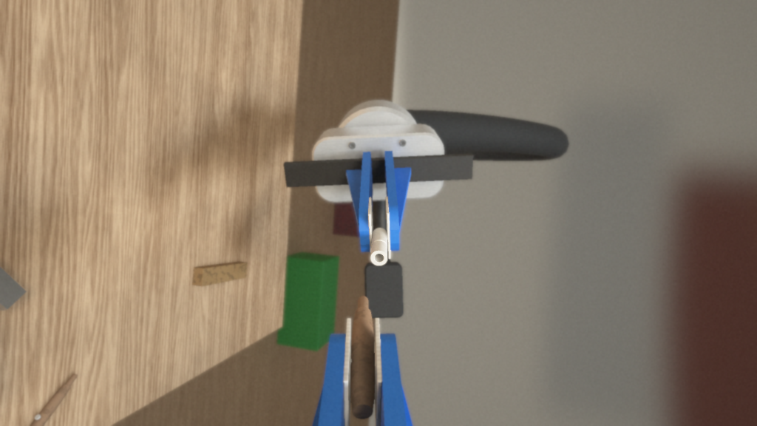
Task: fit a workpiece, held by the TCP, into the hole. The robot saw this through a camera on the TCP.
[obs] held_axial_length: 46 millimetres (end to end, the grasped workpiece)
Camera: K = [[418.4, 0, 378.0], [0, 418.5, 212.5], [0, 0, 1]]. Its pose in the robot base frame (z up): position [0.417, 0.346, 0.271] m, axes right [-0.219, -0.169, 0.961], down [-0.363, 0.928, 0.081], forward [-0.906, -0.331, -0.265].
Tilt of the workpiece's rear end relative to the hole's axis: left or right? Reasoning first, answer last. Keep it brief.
Tip at (363, 298)
30 mm back along its center line: (362, 363)
If it were straight, that would be at (357, 358)
The difference has a component of 5.7 px right
At about 3.61 px/mm, that's 5.7 / 3.61 = 1.6 mm
Its rear end leans asin(1.6 / 30) = 3° that way, so its tip points left
Answer: Right
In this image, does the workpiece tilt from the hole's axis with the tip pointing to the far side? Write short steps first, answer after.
Tip at (363, 298)
30 mm back along its center line: (362, 363)
If it were straight, that would be at (357, 358)
The difference has a component of 4.9 px to the far side
At about 2.88 px/mm, that's 4.9 / 2.88 = 1.7 mm
Its rear end leans asin(1.7 / 30) = 3° that way, so its tip points to the near side
Answer: No
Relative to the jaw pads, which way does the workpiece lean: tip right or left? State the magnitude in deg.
0°
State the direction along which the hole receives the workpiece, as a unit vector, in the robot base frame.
[-0.71, -0.65, -0.26]
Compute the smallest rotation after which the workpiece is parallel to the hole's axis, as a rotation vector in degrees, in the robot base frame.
[-1, 3, -3]
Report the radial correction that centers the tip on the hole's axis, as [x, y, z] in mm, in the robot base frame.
[-0.9, -0.9, 4.8]
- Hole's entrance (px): (379, 258)
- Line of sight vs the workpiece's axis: 37°
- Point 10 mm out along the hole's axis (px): (378, 270)
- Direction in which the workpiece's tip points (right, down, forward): [-0.03, -0.42, 0.91]
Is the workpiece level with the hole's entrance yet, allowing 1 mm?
No
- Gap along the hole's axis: 29.0 mm
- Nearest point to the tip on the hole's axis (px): (377, 297)
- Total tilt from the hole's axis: 4°
